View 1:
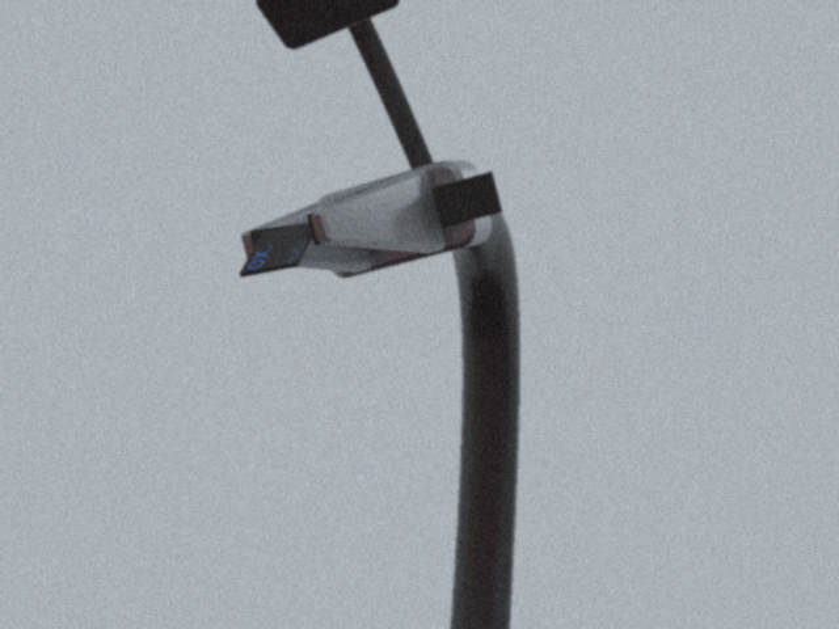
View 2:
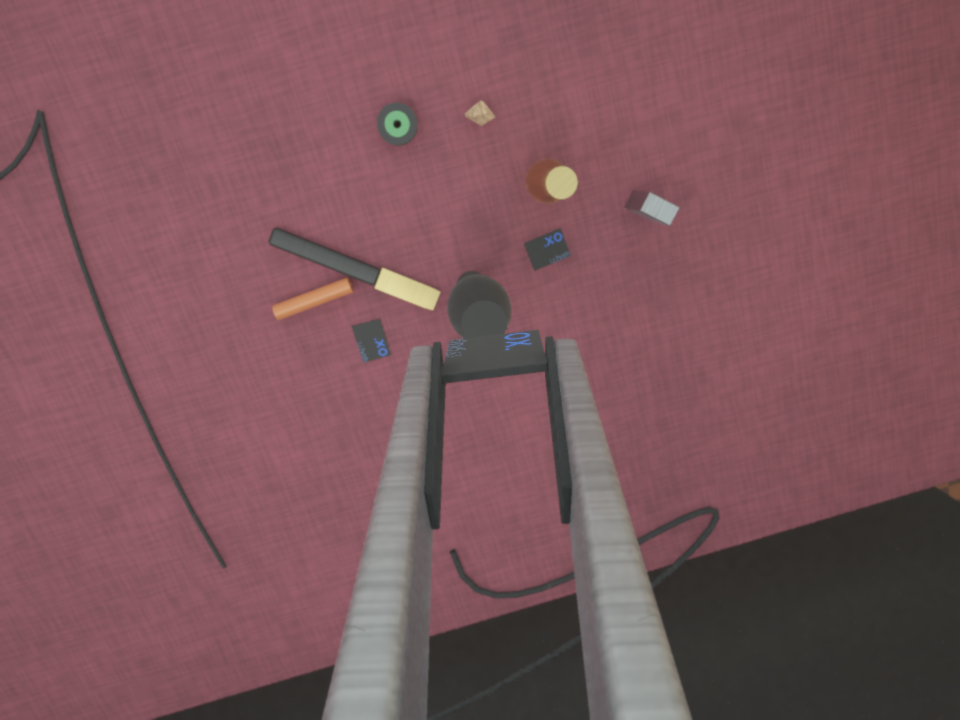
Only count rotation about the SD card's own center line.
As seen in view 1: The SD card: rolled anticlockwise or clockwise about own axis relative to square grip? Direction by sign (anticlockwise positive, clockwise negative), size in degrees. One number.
-4
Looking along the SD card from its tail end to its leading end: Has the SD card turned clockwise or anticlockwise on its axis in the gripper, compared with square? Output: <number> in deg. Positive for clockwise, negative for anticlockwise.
-4
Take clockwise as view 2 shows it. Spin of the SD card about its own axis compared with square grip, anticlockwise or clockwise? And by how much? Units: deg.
anticlockwise, 4 degrees
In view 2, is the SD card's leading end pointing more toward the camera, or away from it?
away
